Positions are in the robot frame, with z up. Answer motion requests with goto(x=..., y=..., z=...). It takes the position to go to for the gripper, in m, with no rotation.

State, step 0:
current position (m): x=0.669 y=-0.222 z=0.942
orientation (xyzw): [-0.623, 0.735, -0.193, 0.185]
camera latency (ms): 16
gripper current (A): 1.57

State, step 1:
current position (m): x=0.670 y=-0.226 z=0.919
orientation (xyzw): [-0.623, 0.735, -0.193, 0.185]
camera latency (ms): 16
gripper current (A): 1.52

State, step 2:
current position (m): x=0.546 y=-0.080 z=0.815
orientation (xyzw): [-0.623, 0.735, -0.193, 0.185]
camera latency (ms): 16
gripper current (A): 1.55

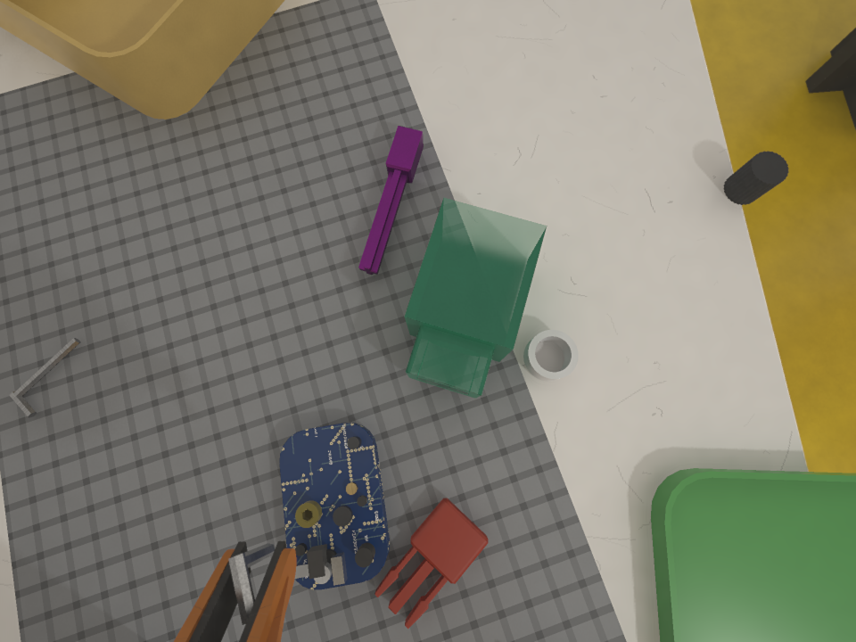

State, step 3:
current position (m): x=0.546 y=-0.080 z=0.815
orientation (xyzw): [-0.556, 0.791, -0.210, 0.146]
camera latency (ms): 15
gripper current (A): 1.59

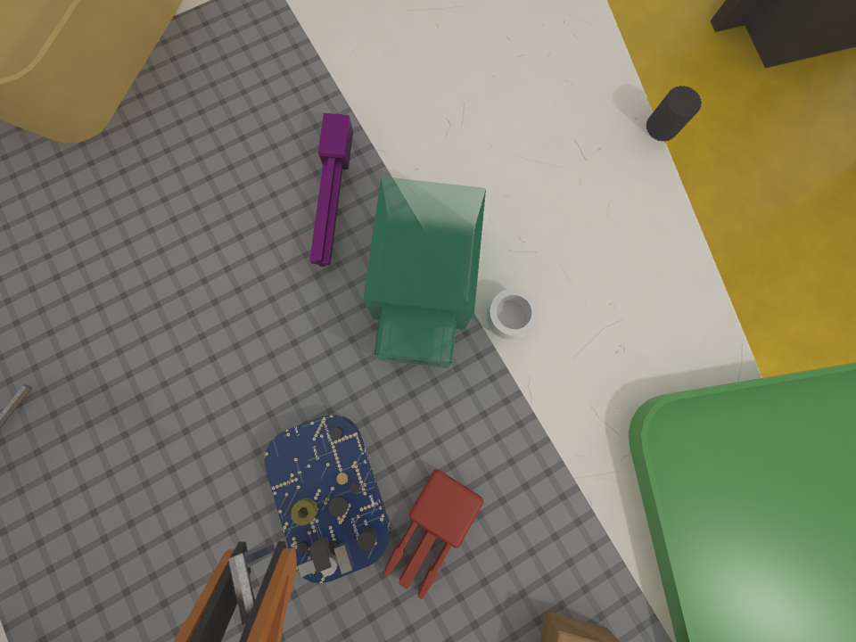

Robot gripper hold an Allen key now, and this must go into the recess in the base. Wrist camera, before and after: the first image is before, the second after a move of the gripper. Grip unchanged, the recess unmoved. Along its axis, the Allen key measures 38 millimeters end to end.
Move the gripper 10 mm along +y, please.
goto(x=0.546, y=-0.070, z=0.815)
